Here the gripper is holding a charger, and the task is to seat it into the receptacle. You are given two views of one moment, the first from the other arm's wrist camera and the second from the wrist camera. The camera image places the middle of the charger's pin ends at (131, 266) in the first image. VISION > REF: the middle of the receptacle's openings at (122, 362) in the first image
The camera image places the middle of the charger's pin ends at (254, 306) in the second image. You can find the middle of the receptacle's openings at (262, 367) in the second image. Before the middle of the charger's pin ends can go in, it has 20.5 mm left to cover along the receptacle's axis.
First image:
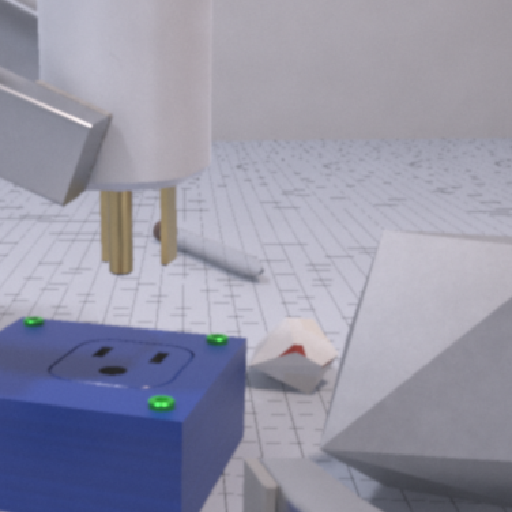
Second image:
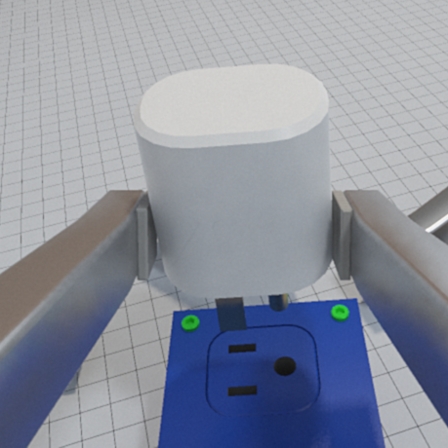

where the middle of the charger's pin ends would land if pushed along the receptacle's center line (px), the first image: (131, 362)
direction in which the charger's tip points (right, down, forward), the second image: [0.09, 0.85, 0.52]
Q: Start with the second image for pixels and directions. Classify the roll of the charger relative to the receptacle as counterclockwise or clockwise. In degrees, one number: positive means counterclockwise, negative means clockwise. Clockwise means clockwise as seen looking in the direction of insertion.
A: 0.0
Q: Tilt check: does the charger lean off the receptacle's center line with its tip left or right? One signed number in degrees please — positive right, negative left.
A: -0.5
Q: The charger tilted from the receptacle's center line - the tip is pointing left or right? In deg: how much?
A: 0.5 degrees left
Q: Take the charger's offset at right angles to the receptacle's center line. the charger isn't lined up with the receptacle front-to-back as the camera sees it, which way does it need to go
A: forward, toward the camera
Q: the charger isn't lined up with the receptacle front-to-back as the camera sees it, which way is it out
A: back, away from the camera
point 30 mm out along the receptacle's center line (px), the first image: (121, 219)
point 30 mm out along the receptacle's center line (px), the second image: (251, 285)
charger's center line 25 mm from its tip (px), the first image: (129, 140)
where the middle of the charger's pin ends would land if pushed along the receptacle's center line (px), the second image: (261, 361)
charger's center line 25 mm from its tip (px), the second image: (245, 230)
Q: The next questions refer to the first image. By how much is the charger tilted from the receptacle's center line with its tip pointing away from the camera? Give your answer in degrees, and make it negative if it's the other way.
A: +0.3
